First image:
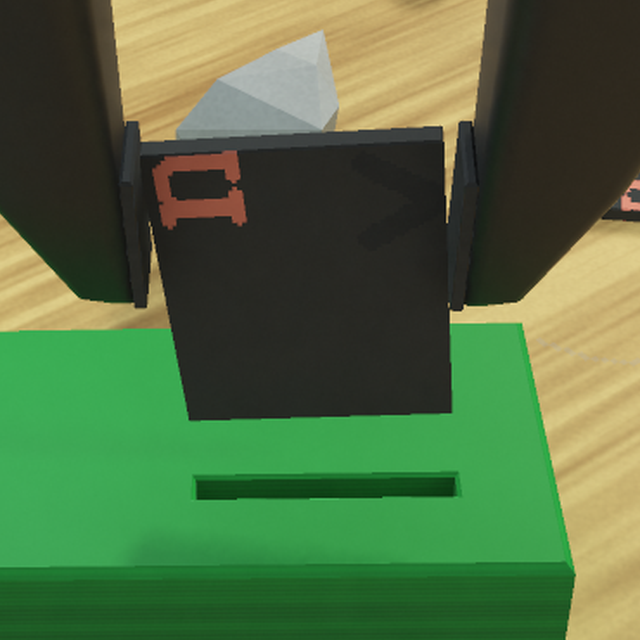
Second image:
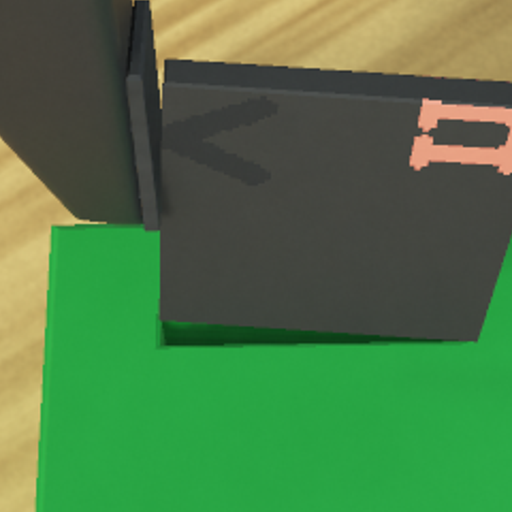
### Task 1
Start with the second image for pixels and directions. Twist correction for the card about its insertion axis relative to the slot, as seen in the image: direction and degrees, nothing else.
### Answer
counterclockwise 3°
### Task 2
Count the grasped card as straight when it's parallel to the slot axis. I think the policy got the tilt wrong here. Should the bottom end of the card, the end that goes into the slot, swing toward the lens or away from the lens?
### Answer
away
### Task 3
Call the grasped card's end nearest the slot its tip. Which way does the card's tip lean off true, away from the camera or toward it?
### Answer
Toward
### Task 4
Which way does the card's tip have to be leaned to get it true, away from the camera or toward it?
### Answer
Away
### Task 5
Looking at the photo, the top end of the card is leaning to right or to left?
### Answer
right
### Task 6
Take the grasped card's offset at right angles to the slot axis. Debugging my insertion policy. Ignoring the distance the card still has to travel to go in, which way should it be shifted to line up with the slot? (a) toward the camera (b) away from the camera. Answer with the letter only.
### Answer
b
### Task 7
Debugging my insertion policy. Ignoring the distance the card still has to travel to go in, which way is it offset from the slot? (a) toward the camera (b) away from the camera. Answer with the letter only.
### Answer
a
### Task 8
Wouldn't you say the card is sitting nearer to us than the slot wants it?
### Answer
Yes
